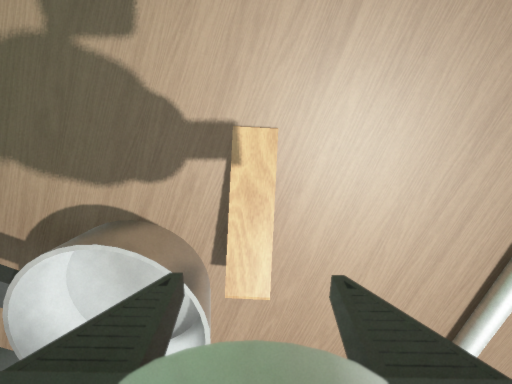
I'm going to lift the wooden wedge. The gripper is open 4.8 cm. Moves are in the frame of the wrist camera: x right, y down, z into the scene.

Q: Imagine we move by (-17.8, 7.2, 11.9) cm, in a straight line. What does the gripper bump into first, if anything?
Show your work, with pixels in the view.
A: Path of the gripper's tip: (256, 285) to (7, 334)
Height above the table: 13.9 cm to 5.2 cm
Nothing is in the way.
Answer: Nothing

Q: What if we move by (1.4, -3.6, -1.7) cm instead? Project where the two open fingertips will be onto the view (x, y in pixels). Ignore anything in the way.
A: (221, 169) and (398, 171)

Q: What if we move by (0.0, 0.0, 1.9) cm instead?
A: (195, 269) and (318, 271)
